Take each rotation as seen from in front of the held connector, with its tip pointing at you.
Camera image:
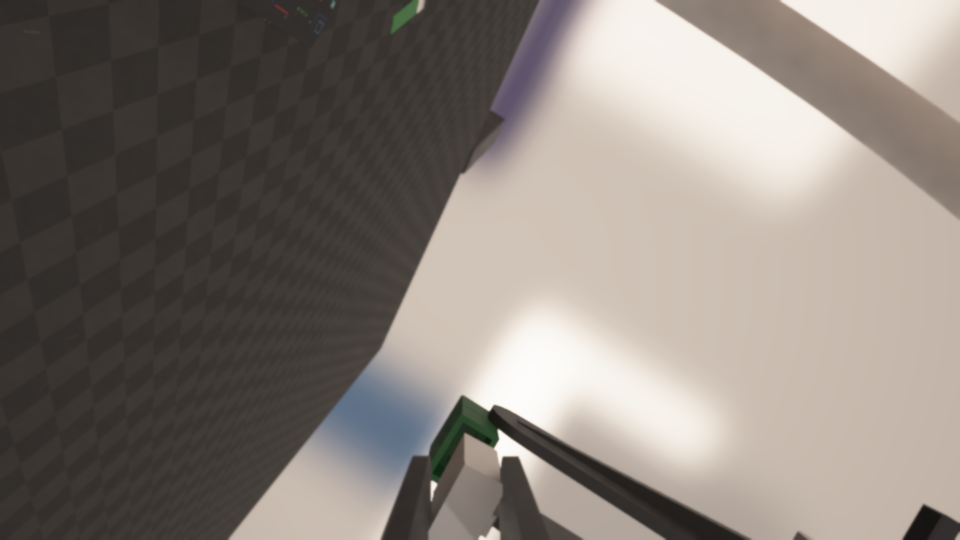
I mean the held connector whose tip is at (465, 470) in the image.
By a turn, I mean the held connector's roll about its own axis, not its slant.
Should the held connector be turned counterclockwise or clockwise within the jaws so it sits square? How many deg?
clockwise, 28°
